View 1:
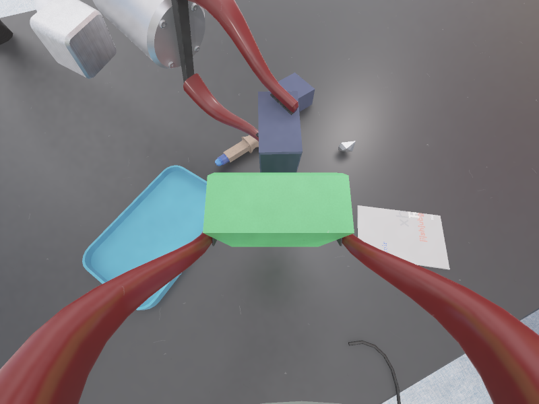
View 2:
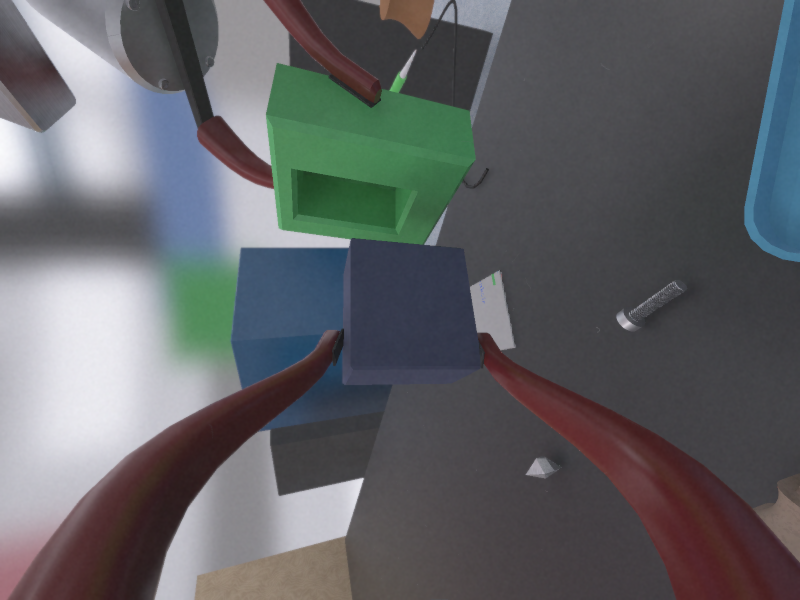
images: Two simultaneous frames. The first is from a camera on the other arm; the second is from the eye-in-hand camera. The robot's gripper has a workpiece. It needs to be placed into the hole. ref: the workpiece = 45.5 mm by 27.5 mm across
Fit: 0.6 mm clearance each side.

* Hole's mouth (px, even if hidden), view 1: x=282, y=192
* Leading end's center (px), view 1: x=279, y=169
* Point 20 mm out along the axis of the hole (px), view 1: x=282, y=162
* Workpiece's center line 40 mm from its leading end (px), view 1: x=276, y=122
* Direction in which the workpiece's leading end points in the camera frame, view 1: [0.03, 0.95, -0.31]
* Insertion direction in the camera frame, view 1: [0.00, 0.96, -0.27]
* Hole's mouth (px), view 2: x=352, y=206
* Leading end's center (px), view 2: x=400, y=260
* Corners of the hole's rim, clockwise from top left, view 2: x=296, y=173, x=412, y=193, x=395, y=232, x=297, y=217
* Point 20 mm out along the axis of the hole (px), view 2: x=349, y=245
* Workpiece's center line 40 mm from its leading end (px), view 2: x=407, y=351
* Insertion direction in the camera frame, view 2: [-0.01, -0.92, 0.39]
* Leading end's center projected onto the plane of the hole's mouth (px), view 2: x=400, y=212
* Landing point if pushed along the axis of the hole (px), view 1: x=279, y=202

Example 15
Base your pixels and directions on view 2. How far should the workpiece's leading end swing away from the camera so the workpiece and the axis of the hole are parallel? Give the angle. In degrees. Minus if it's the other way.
-1.2

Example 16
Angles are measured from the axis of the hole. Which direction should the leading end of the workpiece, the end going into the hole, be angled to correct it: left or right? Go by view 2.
right

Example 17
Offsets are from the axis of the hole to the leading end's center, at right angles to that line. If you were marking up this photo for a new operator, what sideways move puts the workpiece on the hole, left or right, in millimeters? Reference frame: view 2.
Left, 21.6 mm

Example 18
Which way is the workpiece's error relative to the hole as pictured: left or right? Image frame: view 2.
Right

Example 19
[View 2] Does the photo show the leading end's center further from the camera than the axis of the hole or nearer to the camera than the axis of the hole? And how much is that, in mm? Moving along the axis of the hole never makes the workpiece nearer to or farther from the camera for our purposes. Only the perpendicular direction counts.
Further, 2.9 mm

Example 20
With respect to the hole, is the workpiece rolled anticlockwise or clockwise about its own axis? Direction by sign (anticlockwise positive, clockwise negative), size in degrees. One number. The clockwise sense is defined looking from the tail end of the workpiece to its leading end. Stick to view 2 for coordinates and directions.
0.7

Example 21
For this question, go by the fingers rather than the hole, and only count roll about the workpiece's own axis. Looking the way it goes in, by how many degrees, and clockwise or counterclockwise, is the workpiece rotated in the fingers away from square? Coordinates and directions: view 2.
It's rotated 13.5° clockwise away from square.

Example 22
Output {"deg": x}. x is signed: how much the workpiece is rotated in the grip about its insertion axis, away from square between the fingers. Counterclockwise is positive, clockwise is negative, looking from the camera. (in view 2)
{"deg": -13.5}

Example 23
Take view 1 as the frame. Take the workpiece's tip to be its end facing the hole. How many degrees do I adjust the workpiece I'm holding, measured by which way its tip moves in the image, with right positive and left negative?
-1.8°

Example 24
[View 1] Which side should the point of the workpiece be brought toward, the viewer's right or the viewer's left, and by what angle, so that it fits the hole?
The viewer's left, 1.8°

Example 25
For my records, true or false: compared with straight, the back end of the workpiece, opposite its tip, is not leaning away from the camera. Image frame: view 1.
False
